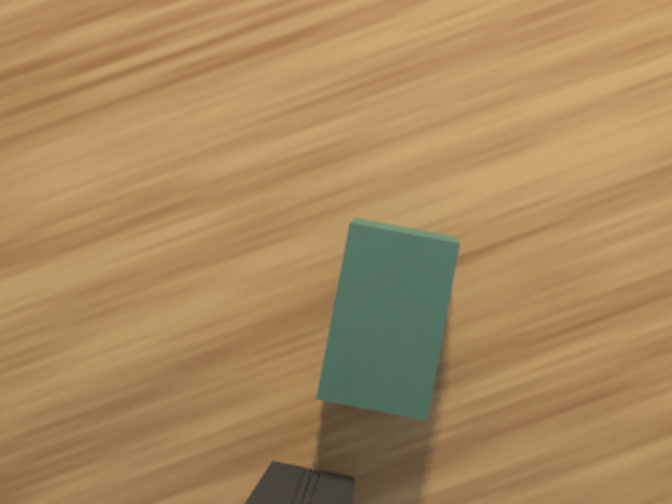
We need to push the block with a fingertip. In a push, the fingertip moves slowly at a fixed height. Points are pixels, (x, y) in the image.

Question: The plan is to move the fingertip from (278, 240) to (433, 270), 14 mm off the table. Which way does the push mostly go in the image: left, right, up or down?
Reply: right

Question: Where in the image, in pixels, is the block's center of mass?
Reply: (389, 313)

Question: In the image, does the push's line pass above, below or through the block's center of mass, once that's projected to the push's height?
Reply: Above it

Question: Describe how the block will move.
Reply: It slides, and turns clockwise by about 55° (seen from above).
